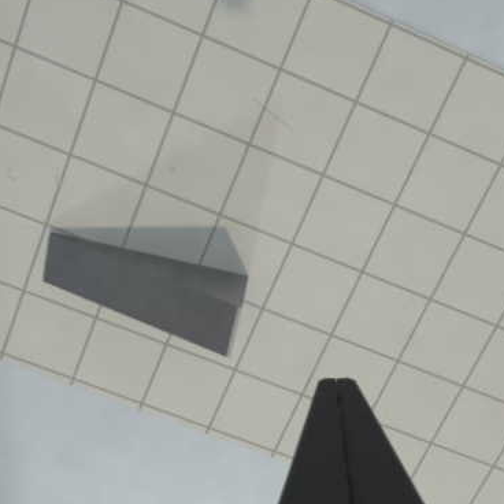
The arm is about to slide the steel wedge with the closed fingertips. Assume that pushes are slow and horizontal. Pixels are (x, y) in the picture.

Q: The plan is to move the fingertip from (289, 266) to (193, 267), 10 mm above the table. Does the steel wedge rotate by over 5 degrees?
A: No
